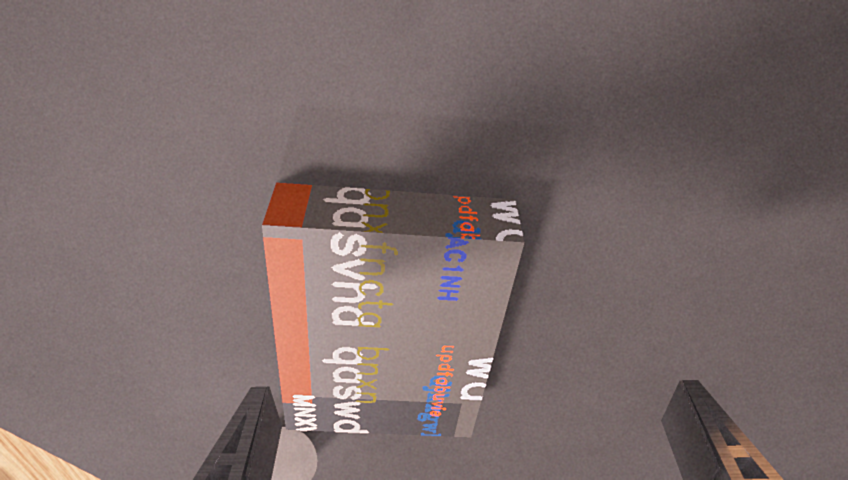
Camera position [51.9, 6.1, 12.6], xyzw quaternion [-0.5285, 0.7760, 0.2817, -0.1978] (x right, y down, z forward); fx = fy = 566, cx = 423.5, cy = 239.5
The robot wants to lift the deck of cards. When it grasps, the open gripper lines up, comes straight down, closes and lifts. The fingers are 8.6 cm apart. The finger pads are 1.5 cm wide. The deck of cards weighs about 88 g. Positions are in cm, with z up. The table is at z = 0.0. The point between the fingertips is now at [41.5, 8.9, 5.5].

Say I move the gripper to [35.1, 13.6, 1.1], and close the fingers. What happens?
It's held firmly, and lifts cleanly.

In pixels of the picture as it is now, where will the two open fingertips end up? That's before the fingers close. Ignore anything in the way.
[278, 421] and [513, 417]

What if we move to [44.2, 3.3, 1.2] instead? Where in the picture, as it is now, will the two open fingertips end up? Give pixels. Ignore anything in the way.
[465, 121] and [847, 115]

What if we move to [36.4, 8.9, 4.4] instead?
[375, 465] and [673, 460]

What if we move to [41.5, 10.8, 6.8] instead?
[186, 477] and [596, 471]

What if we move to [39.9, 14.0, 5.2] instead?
[141, 470] and [471, 465]

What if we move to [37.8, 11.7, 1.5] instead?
[285, 376] and [550, 372]

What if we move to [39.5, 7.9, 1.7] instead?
[367, 319] and [666, 314]
